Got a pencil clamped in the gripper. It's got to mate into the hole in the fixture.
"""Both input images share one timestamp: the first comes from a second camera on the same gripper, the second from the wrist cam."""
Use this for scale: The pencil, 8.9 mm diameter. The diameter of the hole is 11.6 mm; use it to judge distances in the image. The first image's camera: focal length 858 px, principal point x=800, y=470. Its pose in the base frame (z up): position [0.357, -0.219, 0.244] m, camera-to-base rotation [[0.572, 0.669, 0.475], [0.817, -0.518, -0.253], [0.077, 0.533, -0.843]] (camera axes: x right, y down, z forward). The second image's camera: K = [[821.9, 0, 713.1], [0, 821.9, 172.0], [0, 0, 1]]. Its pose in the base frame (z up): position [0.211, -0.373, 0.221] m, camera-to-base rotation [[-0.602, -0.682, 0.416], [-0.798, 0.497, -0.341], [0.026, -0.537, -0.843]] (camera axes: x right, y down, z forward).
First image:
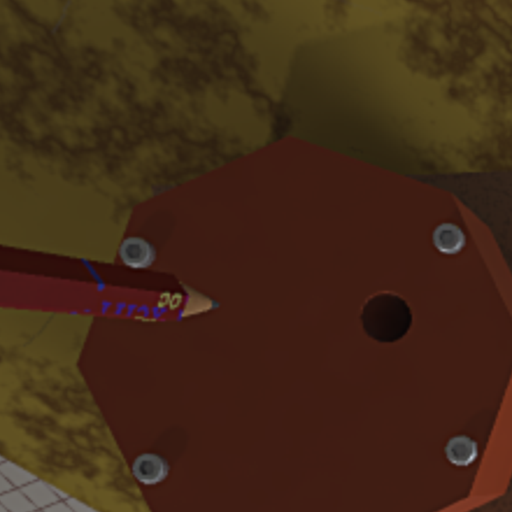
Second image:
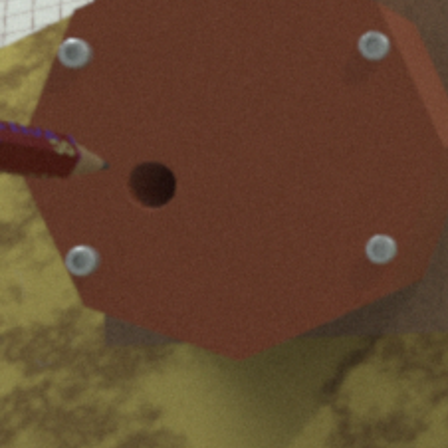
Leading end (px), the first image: x=217, y=304
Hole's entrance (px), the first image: x=385, y=317
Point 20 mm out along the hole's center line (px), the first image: x=345, y=300
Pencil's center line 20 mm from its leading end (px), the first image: x=138, y=294
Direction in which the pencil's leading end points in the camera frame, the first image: [-0.03, -0.11, 0.99]
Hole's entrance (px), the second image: x=151, y=185
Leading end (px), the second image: x=107, y=166
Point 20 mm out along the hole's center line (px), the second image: x=92, y=186
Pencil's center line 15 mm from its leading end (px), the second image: x=52, y=156
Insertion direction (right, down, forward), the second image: [-0.05, 0.00, 1.00]
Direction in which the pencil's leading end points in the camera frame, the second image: [-0.08, 0.11, 0.99]
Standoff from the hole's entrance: 0.038 m
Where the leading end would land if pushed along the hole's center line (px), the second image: x=215, y=168
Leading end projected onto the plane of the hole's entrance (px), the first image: x=319, y=336
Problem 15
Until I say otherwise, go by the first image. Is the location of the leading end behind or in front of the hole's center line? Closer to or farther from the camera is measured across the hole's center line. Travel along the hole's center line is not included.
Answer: Behind
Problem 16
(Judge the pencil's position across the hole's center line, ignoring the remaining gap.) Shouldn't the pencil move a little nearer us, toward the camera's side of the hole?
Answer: Yes
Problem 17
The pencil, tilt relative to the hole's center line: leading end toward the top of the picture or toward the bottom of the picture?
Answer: Up
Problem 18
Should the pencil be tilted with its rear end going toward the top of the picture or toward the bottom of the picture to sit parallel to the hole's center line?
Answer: Up
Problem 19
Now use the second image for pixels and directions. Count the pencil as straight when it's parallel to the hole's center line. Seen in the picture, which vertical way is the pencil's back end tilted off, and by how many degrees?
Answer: Up, 6.3°
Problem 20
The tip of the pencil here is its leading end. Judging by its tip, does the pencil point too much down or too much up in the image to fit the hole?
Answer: down
